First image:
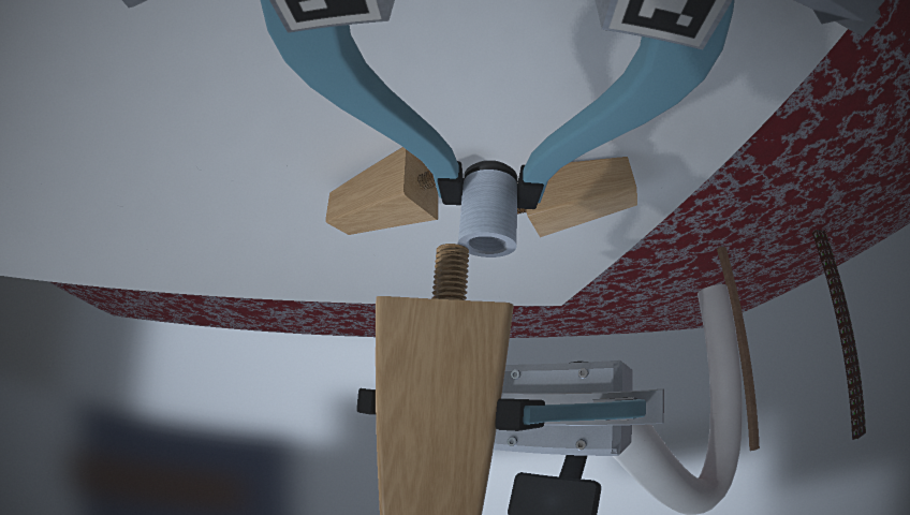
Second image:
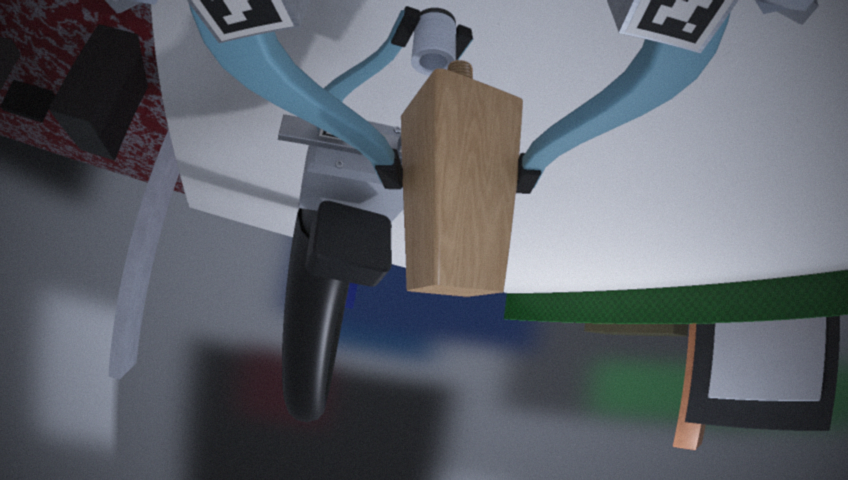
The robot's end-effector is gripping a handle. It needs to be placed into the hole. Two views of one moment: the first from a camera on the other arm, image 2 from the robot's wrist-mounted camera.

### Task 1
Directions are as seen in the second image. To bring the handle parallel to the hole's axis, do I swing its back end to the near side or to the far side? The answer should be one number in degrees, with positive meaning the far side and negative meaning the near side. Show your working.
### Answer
Tip at (460, 67)
50 mm back along its center line: (457, 186)
If it were straight, that would be at (457, 188)
The difference has a component of 2.0 px to the near side
At about 1.07 px/mm, that's 2.0 / 1.07 = 1.9 mm
Its back end leans asin(1.9 / 50) = 2° that way, so its tip points to the far side
Answer: +2

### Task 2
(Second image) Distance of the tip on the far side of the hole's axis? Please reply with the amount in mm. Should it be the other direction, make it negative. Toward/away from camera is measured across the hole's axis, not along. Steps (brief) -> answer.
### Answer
The second image: tip at (460, 67), hole at (433, 63)
The first image: tip at (452, 249), hole at (487, 245)
Let g be the gap along the axis, d the offset away from the second image's camera, and s the offset to the right in the second image
s ≈ 10.3 mm
In the second image it looks 1.0 mm out along the axis: 0.77 g + 0.64 d - 0.03 s = 1.0
In the first image it looks 1.7 mm out along the axis: 0.91 g - 0.38 d + 0.18 s = 1.7
Solving: g = 0.5 mm, d = 1.5 mm
Answer: +1.5

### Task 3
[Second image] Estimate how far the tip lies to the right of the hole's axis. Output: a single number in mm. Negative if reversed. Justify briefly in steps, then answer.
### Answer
Tip at (460, 67), hole at (433, 63)
Gap along the axis ≈ 0.5 mm
Pushed straight in, it lands at (460, 66)
Its miss has a component of 27.1 px right
Scale that way ≈ 2.63 px/mm
Offset = 27.1 / 2.63 = 10.3 mm
Answer: +10.3

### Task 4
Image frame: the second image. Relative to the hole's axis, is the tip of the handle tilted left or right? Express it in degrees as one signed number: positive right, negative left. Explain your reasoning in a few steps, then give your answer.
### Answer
Tip at (460, 67)
50 mm back along its center line: (457, 186)
If it were straight, that would be at (457, 188)
The difference has a component of 0.4 px left
At about 3.09 px/mm, that's 0.4 / 3.09 = 0.1 mm
Its back end leans asin(0.1 / 50) = 0° that way
Answer: 0

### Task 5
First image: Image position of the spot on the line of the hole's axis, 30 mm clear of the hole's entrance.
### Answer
(480, 350)

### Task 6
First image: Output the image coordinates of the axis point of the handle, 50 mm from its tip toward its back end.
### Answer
(440, 425)

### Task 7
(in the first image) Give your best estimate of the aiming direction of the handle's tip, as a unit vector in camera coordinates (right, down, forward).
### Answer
[0.07, -0.93, 0.36]

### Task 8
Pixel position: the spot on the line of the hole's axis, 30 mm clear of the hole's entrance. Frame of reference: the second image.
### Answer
(429, 130)

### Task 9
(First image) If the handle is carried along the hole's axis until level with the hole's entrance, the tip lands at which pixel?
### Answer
(453, 248)
